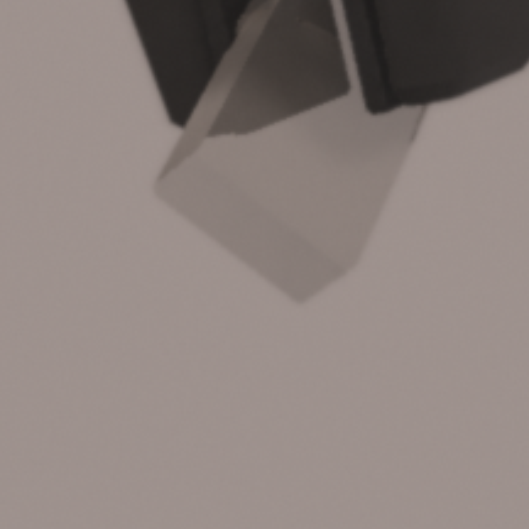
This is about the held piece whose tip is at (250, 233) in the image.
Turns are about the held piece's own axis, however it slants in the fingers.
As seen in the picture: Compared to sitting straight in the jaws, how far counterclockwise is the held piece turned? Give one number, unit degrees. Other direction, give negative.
25
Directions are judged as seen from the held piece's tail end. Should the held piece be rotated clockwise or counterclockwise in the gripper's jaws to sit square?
counterclockwise
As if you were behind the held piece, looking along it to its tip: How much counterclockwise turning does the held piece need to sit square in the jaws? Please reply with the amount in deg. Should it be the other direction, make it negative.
25
